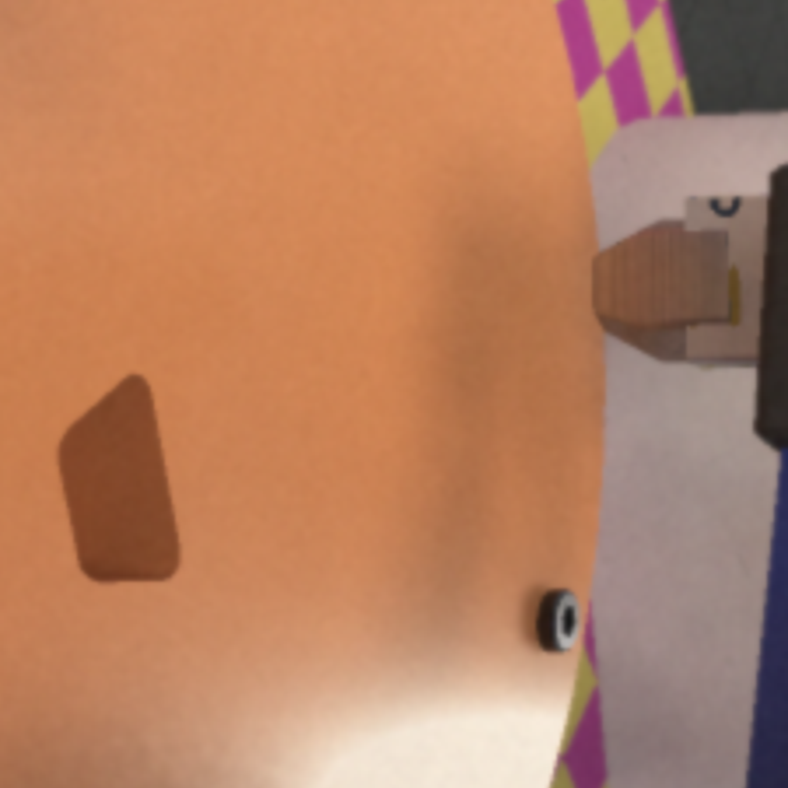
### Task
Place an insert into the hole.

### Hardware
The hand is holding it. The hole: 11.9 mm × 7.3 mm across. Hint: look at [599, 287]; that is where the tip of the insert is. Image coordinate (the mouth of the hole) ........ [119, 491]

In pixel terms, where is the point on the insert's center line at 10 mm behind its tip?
[739, 282]

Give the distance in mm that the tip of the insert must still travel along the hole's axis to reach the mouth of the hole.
16 mm

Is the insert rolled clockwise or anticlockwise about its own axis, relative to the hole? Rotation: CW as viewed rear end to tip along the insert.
clockwise

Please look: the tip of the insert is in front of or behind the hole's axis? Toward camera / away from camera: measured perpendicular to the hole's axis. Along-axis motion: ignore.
behind

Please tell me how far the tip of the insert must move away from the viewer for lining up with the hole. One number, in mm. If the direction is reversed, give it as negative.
-27

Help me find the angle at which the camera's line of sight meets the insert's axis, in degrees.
73.9

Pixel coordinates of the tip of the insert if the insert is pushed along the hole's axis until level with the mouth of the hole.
[394, 292]

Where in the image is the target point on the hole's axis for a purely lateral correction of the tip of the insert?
[389, 490]

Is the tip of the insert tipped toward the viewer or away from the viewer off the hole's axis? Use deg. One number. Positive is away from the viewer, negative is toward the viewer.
-7.1

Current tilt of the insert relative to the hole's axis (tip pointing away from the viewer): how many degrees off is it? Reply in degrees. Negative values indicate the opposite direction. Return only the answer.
-7.1
